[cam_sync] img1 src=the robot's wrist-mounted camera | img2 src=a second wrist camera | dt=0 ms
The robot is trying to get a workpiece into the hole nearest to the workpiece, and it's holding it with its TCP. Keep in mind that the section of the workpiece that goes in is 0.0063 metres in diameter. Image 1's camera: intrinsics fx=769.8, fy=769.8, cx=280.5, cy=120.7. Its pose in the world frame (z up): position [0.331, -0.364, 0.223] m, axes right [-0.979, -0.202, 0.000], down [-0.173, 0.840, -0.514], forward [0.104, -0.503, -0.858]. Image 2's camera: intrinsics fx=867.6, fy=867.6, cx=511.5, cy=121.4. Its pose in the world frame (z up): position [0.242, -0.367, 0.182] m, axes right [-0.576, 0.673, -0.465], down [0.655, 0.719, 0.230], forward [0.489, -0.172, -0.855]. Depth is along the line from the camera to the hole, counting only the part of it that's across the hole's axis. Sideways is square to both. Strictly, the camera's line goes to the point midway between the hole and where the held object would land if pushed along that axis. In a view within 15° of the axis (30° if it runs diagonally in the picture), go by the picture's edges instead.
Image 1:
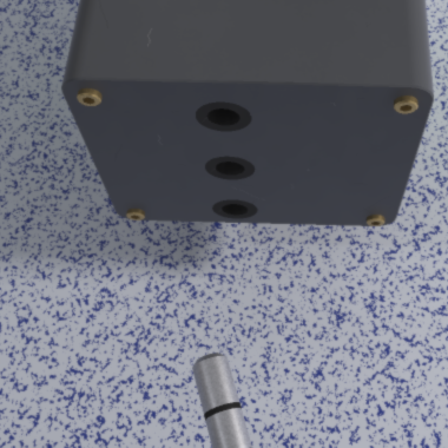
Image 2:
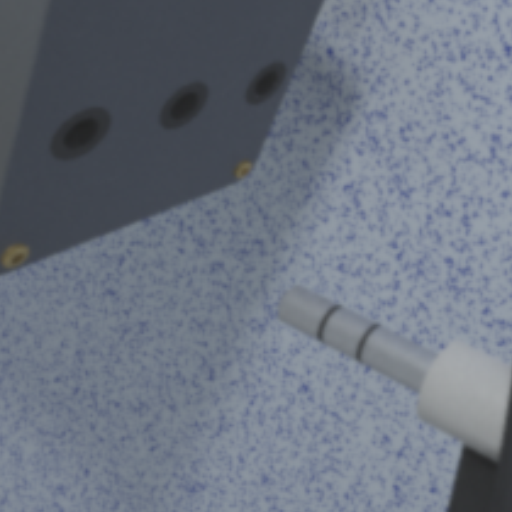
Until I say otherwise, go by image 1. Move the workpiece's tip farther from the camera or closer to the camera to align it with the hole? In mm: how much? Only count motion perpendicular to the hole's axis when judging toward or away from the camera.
3.6 mm closer
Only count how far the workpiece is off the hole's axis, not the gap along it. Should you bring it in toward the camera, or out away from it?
In toward the camera
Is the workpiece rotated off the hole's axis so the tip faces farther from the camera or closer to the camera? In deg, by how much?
2° farther
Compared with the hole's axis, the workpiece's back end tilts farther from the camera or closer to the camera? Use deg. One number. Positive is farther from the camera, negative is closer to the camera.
-2
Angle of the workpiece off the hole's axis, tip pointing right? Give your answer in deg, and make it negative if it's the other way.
-19
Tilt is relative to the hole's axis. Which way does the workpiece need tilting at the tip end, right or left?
Right
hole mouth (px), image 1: (223, 117)
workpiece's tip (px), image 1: (208, 357)
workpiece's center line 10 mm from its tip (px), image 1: (223, 415)
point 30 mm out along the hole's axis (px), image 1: (212, 257)
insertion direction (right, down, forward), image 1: [0.03, -0.86, 0.51]
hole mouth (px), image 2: (81, 133)
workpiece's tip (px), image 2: (287, 301)
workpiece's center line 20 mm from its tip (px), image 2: (387, 352)
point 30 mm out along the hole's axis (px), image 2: (198, 243)
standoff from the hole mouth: 47.2 mm
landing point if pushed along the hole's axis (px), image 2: (100, 127)
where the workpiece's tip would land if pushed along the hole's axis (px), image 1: (225, 126)
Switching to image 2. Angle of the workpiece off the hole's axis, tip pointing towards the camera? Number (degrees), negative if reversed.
-15
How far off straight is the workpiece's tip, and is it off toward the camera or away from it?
15°, away from the camera
